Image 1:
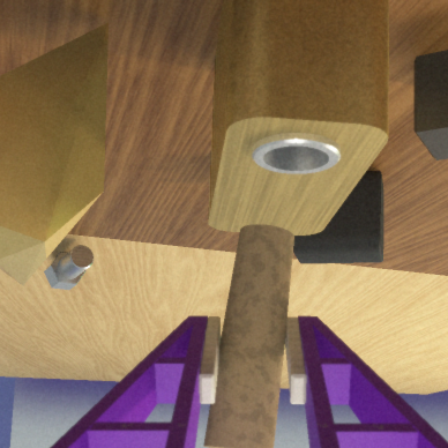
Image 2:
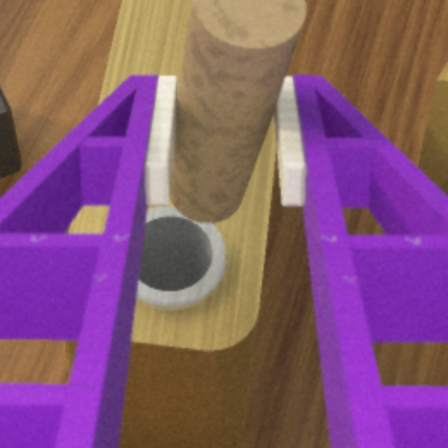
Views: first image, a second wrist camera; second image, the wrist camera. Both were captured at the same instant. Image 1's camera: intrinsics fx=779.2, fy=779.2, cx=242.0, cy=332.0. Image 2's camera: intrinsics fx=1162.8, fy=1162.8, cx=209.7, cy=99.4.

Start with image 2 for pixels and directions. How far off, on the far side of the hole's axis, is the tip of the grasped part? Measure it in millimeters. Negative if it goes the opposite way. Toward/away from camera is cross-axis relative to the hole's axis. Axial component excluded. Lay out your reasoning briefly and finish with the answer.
Image 2: tip at [206, 190], hole at [170, 253]
Image 1: tip at [267, 233], hole at [296, 158]
Let g be the gap along the axis, d the offset away from image 2's camera, and s the offset to the right in image 2
s ≈ 5.2 mm
In image 2 it looks 8.7 mm out along the axis: 0.49 g + 0.87 d - 0.03 s = 8.7
In image 1 it looks 14.4 mm out along the axis: 0.93 g + 0.37 d - 0.01 s = 14.4
Solving: g = 14.8 mm, d = 1.8 mm
So: 1.8
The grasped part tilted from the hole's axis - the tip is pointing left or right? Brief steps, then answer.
Tip at [206, 190]
30 mm back along its center line: [234, 67]
If it were straight, that would be at [210, 58]
The difference has a component of 24.4 px right
At about 8.22 px/mm, that's 24.4 / 8.22 = 3.0 mm
Its rear end leans asin(3.0 / 30) = 6° that way, so its tip points left
So: left
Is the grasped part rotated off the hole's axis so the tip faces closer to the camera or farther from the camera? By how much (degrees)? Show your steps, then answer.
Tip at [206, 190]
30 mm back along its center line: [234, 67]
If it were straight, that would be at [210, 58]
The difference has a component of 7.9 px closer to the camera
At about 6.42 px/mm, that's 7.9 / 6.42 = 1.2 mm
Its rear end leans asin(1.2 / 30) = 2° that way, so its tip points farther from the camera
So: 2° farther
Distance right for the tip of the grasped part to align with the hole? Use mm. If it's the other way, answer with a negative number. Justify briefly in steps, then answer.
Tip at [206, 190], hole at [170, 253]
Gap along the axis ≈ 14.7 mm
Pushed straight in, it lands at [204, 242]
Its miss has a component of 34.4 px right
Scale that way ≈ 6.57 px/mm
Offset = 34.4 / 6.57 = 5.2 mm
So: -5.2
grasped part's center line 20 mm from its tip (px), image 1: [253, 333]
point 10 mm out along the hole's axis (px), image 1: [294, 208]
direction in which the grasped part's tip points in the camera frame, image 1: [0.13, -0.97, 0.19]
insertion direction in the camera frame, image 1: [0.03, -0.99, 0.15]
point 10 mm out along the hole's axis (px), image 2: [169, 218]
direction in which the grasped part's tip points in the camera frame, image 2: [-0.12, 0.56, 0.82]
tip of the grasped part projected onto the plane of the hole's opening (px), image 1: [269, 162]
